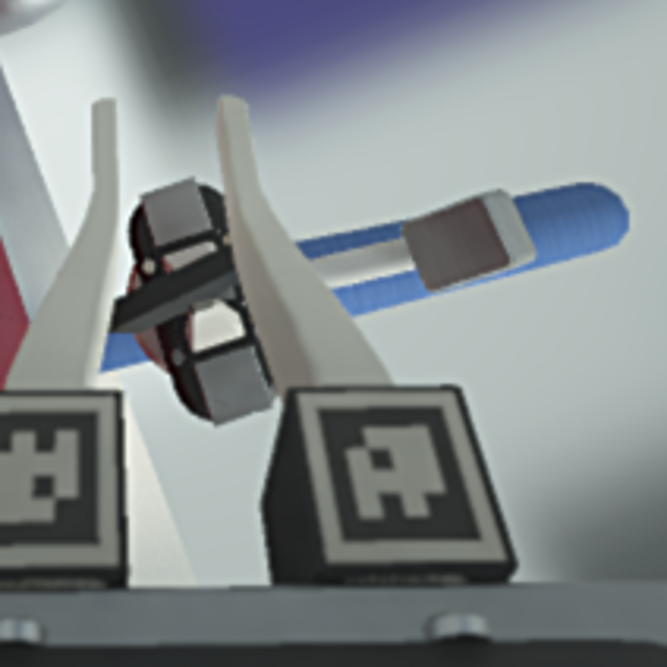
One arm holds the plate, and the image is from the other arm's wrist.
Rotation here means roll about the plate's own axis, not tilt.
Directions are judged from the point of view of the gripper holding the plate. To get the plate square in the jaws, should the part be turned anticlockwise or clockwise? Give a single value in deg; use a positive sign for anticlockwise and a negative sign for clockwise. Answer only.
7

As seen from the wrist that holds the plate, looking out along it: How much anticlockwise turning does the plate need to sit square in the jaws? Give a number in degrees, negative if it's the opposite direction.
7

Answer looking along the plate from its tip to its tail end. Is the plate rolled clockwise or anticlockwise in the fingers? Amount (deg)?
anticlockwise, 7°

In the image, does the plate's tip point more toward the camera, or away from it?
toward
